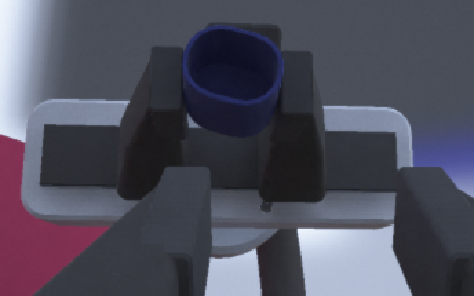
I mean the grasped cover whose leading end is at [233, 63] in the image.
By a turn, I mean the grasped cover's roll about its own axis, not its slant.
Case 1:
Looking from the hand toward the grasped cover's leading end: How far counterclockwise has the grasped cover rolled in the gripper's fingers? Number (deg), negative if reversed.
15
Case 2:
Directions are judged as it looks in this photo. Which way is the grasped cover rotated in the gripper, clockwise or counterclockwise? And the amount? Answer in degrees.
clockwise, 15 deg
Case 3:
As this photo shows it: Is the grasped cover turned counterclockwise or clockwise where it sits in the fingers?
clockwise
